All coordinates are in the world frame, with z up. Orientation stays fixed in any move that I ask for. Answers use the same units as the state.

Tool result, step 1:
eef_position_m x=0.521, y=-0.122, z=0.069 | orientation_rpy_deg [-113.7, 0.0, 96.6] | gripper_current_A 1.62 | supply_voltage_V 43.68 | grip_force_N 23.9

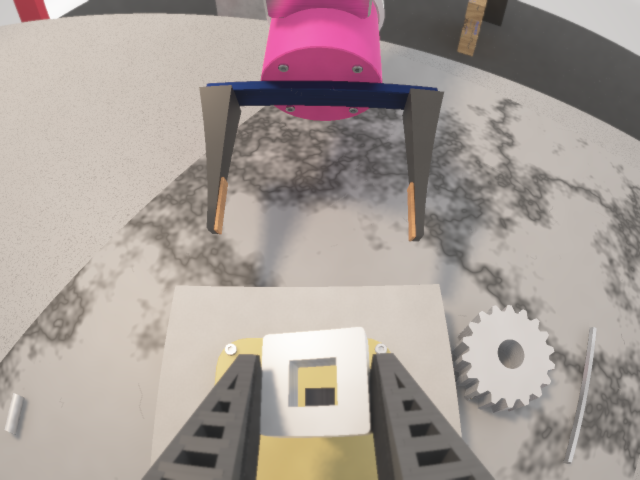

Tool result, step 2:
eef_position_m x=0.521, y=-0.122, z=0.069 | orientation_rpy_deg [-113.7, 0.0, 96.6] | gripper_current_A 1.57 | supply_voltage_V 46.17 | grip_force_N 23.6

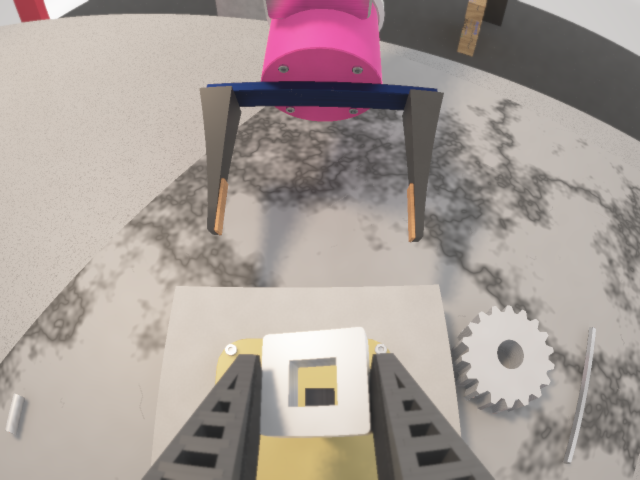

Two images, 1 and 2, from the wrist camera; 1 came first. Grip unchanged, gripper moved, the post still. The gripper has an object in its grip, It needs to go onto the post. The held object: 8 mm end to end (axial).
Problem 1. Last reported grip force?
23.6 N
